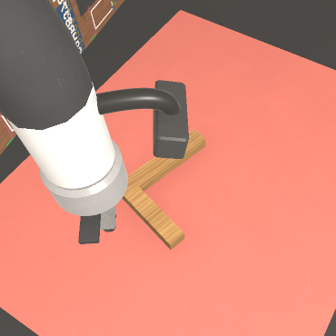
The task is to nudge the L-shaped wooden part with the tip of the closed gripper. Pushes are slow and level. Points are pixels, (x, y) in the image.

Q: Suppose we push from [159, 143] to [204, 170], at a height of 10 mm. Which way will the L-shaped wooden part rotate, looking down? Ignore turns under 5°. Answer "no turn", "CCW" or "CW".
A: CW

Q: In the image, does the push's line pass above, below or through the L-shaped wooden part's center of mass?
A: Above it

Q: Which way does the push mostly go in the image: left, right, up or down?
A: right
